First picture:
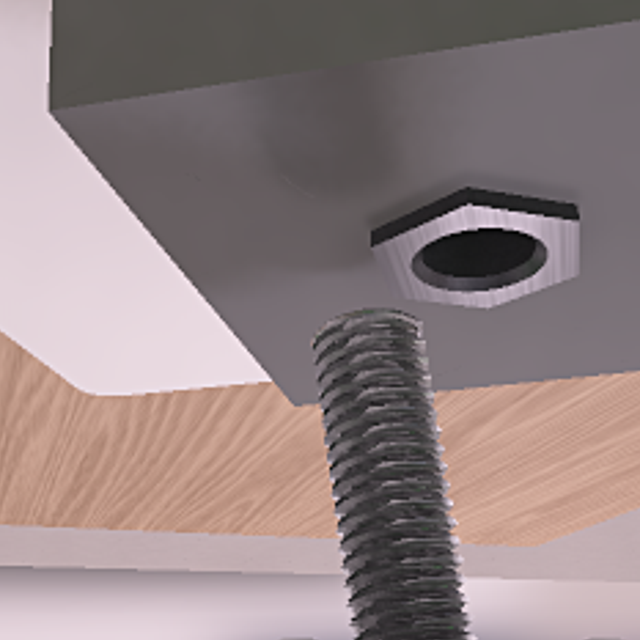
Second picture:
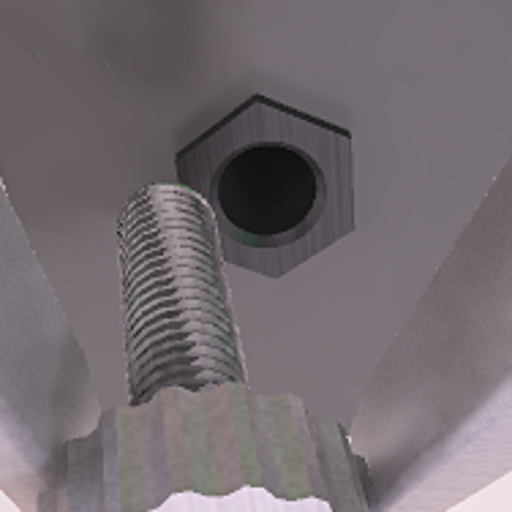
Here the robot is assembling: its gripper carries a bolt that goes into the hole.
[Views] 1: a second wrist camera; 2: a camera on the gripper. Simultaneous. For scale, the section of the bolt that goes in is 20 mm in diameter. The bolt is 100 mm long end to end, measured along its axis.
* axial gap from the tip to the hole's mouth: 13.3 mm
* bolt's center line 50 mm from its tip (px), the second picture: [187, 384]
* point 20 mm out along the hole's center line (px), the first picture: [486, 367]
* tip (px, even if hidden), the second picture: [165, 227]
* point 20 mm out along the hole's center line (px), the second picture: [271, 254]
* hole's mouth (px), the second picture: [267, 197]
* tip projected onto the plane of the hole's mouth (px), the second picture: [167, 189]
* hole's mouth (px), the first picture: [479, 262]
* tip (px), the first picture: [366, 334]
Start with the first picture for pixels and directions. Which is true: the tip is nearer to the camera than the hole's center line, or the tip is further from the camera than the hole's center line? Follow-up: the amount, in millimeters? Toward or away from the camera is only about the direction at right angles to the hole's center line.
nearer, 2.1 mm
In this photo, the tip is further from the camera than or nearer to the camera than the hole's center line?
nearer
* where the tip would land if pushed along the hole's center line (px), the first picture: [363, 264]
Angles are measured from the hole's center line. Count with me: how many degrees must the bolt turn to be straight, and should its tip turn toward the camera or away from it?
4 degrees, toward the camera.
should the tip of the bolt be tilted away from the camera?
no
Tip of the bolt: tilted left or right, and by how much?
Left by 6°
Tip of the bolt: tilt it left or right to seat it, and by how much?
Right by 6°
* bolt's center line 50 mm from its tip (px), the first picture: [409, 615]
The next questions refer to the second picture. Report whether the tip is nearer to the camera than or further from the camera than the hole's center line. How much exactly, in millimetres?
nearer, 1.8 mm
